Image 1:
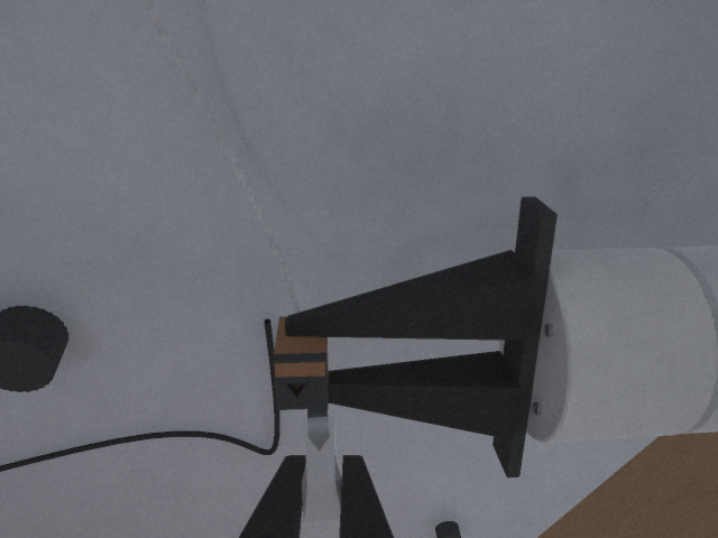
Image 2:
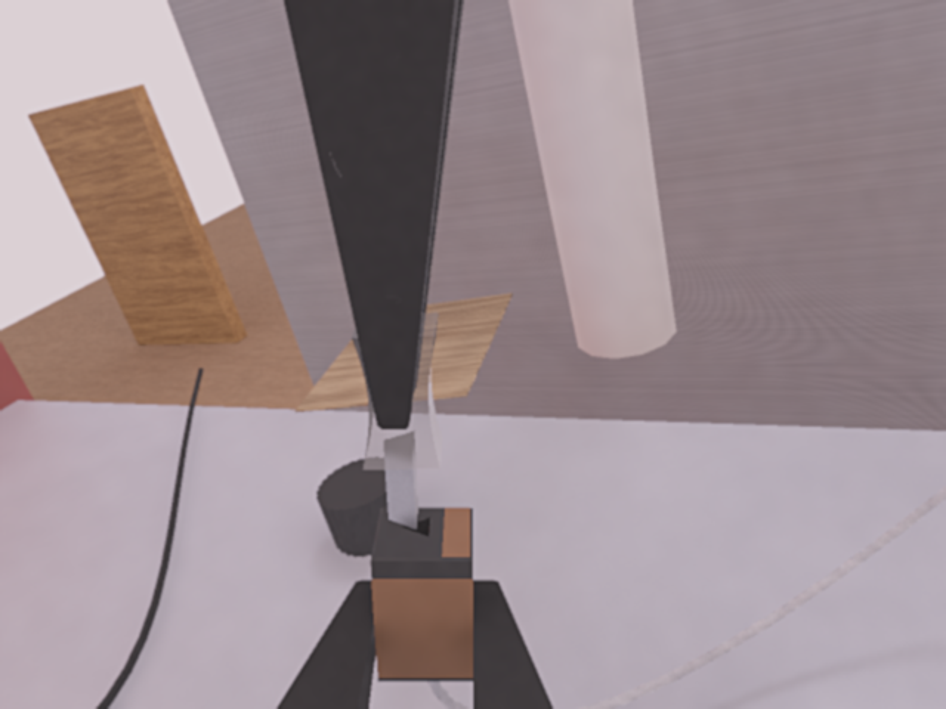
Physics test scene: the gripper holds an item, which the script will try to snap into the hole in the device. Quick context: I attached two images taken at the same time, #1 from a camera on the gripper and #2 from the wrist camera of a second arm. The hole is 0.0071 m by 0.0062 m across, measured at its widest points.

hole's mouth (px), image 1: (296, 388)
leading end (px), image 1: (316, 404)
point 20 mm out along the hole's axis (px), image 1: (293, 425)
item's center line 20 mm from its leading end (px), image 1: (319, 444)
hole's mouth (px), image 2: (420, 526)
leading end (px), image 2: (407, 519)
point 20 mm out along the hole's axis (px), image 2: (417, 445)
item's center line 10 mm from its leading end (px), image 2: (405, 478)
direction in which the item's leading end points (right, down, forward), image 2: [0.01, 0.90, 0.43]
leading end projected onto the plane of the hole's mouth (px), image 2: (409, 547)
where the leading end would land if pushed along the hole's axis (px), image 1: (317, 392)
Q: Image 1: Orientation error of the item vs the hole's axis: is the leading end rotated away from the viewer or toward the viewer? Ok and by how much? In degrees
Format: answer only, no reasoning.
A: 0°
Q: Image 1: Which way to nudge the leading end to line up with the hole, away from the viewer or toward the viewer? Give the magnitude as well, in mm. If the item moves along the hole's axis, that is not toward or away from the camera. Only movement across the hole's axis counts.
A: 1 mm toward
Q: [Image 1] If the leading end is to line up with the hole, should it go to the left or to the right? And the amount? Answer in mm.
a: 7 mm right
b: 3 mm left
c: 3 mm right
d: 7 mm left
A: d
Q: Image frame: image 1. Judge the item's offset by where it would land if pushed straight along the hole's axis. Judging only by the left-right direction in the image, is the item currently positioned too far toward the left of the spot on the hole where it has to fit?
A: No
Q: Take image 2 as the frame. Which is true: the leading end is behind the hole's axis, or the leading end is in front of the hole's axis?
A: in front
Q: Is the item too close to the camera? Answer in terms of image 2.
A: Yes.
